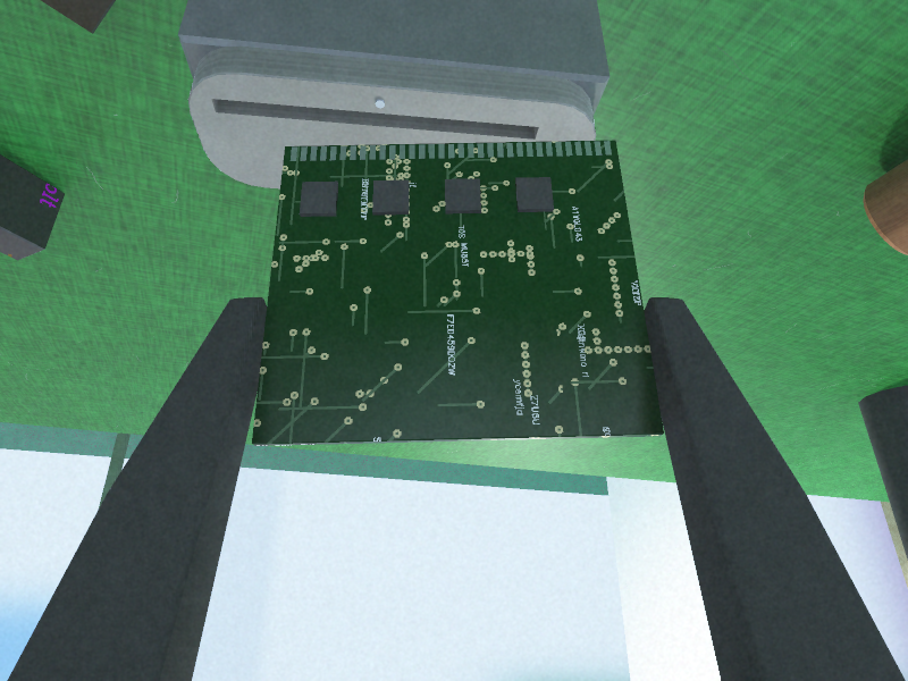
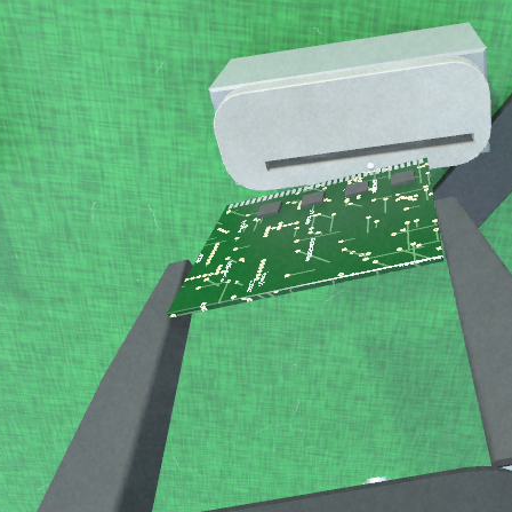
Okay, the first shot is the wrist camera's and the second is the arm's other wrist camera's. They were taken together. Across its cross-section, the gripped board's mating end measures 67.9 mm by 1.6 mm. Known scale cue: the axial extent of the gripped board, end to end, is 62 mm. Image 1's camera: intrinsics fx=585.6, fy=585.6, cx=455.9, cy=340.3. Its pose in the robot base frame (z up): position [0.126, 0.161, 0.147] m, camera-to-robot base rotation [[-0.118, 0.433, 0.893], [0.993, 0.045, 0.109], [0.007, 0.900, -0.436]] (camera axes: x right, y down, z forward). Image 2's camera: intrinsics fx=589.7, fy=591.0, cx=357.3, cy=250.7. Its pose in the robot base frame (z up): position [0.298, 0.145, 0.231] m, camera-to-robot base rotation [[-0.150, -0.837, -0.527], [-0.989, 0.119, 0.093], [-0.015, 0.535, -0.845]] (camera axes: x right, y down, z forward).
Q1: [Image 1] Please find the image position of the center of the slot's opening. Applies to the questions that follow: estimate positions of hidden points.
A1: (380, 119)
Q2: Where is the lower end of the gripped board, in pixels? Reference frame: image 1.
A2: (450, 145)
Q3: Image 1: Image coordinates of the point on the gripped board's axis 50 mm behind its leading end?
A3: (456, 373)
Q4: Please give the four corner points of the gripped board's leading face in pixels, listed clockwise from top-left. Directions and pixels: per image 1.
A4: (291, 145), (609, 139), (607, 144), (293, 150)
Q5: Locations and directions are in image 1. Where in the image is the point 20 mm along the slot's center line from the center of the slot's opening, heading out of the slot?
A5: (375, 192)
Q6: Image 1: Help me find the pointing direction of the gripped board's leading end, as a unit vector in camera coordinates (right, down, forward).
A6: [-0.02, -0.92, 0.39]
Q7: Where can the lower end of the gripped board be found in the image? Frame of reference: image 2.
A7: (324, 183)
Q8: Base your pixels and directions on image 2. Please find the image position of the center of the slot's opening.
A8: (368, 152)
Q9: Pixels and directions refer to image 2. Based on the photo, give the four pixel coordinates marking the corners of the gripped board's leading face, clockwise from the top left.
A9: (230, 204), (423, 158), (424, 162), (232, 208)
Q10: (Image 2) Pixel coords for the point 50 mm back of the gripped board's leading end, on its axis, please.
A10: (305, 262)
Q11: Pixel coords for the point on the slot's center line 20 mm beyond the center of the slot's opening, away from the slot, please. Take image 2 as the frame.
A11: (368, 178)
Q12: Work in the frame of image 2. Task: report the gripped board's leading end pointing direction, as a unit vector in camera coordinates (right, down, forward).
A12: [0.05, -0.49, 0.87]
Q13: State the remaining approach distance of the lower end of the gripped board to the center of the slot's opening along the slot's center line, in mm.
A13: 10 mm
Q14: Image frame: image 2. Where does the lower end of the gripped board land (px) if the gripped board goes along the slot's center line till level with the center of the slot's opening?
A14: (326, 170)
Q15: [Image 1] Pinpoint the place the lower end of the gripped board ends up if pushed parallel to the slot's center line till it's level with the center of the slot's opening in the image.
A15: (450, 109)
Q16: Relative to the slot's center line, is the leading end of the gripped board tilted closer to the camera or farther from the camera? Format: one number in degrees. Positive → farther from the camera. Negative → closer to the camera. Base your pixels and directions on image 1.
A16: -3
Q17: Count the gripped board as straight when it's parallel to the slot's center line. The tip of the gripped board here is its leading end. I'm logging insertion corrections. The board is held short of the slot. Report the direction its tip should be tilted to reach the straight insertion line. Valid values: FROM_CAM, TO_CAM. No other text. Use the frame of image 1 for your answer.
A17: FROM_CAM
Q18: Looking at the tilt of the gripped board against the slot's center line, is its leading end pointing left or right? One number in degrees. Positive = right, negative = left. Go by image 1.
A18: -1
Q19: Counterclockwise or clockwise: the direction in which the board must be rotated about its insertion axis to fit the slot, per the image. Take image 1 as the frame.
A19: clockwise
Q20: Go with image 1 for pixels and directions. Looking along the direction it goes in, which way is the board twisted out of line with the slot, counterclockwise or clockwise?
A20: It's twisted 7° counterclockwise out of line.
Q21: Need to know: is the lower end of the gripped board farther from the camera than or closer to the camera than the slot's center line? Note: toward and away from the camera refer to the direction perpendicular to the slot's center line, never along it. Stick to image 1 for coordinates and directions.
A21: Closer
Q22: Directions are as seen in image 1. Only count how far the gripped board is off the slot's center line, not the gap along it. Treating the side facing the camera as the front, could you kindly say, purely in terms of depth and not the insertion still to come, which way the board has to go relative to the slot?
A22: Toward the back
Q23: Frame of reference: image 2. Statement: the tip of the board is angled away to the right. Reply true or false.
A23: true
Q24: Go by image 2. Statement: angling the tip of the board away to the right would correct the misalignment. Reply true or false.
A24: false
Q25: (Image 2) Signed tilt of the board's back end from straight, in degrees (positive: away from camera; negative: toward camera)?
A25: -2°
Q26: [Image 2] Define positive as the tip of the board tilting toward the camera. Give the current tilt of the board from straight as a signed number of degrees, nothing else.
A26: -2
